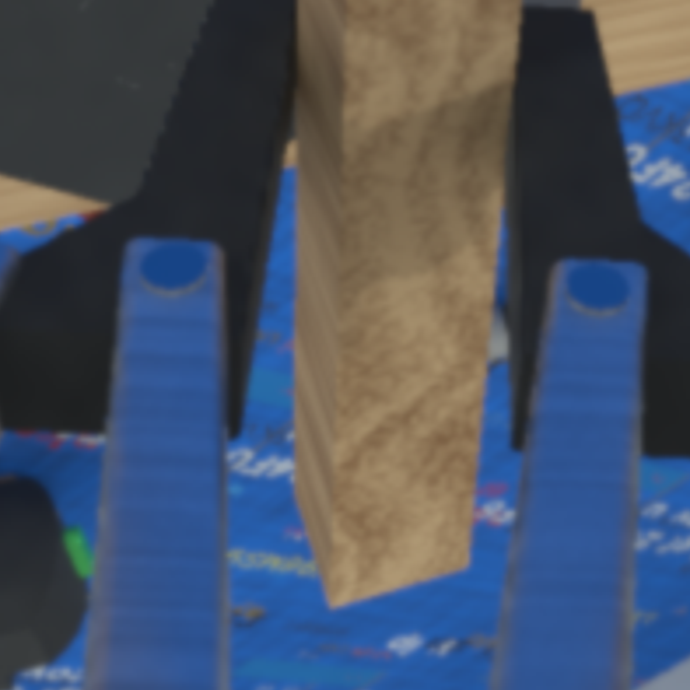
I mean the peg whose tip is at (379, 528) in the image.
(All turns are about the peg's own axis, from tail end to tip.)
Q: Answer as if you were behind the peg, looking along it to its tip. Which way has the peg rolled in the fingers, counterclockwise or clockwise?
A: Counterclockwise

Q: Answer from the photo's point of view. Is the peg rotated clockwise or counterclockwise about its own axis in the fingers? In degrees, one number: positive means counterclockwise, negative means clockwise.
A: 20
